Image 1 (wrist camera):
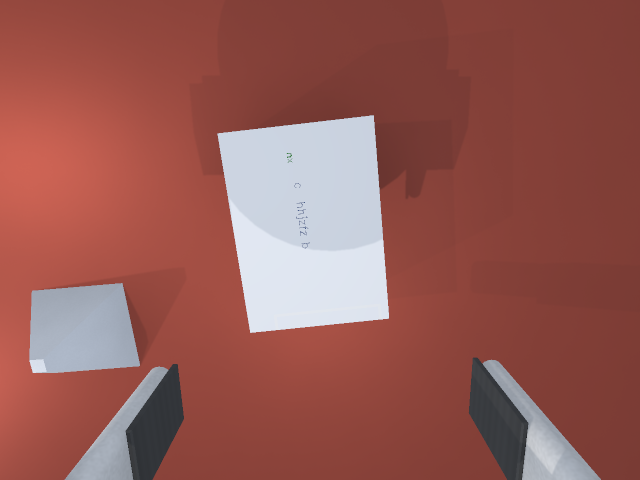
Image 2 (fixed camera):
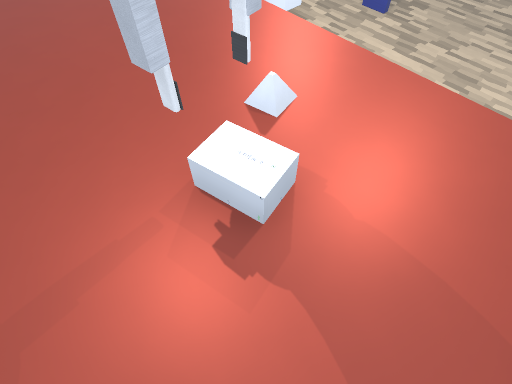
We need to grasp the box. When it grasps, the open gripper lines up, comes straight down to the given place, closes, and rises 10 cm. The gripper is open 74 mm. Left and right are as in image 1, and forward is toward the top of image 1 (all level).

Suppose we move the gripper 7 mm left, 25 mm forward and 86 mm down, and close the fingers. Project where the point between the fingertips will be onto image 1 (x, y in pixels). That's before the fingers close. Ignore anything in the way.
(308, 228)

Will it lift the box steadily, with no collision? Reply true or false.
true

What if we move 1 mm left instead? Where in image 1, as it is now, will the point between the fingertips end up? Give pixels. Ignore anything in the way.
(320, 388)

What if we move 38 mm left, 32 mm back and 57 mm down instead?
(234, 373)
